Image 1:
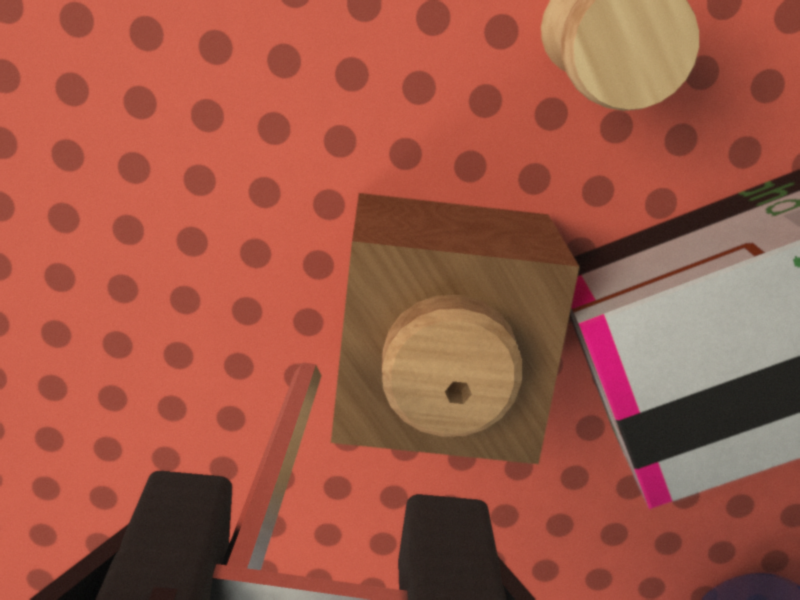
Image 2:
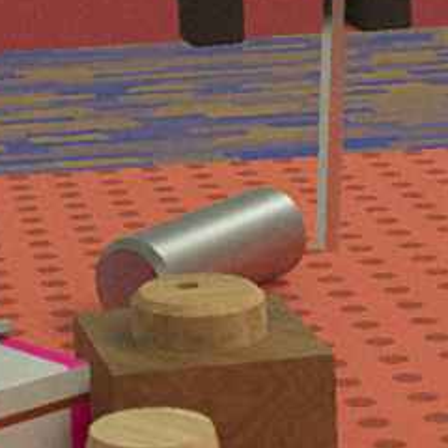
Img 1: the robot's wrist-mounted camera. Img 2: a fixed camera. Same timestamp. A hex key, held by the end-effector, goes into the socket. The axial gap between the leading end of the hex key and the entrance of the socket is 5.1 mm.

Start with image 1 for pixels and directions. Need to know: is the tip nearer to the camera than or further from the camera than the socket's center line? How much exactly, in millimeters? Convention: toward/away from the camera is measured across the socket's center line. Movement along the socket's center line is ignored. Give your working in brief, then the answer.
Image 1: tip at (308, 373), socket at (458, 392)
Image 2: tip at (327, 249), socket at (187, 285)
Let g be the gap along the axis, d the offset away from image 1's camera, and s the offset to the right in image 1
s ≈ -24.6 mm
In image 1 it looks -6.4 mm out along the axis: 0.47 g + 0.87 d + 0.16 s = -6.4
In image 2 it looks 5.5 mm out along the axis: 0.96 g + 0.25 d - 0.08 s = 5.5
Solving: g = 5.1 mm, d = -5.6 mm
Answer: 5.6 mm nearer
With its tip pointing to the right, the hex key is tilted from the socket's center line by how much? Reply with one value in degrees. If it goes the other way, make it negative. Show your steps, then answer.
Tip at (308, 373)
50 mm back along its center line: (238, 575)
If it were straight, that would be at (267, 579)
The difference has a component of 29.0 px to the left
At about 9.3 px/mm, that's 29.0 / 9.3 = 3.1 mm
Its back end leans asin(3.1 / 50) = 4° that way, so its tip points to the right
Answer: 4
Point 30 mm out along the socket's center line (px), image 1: (473, 495)
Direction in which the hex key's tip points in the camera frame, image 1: [0.07, -0.35, 0.93]
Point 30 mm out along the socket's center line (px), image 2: (180, 118)
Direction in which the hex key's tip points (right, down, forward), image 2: [-0.02, 1.00, 0.09]
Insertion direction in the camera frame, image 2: [0.04, 0.99, 0.09]
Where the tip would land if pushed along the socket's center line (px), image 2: (328, 278)
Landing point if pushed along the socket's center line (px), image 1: (311, 359)
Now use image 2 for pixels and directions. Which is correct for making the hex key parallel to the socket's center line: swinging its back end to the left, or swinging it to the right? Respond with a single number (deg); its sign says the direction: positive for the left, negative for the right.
4
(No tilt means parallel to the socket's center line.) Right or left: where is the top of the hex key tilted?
right
